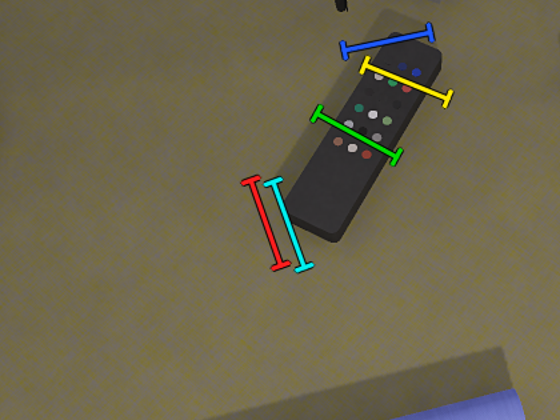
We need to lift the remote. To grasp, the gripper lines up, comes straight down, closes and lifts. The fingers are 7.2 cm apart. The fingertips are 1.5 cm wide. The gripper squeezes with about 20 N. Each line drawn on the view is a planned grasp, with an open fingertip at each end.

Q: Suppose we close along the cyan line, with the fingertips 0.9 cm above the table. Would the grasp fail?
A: Yes
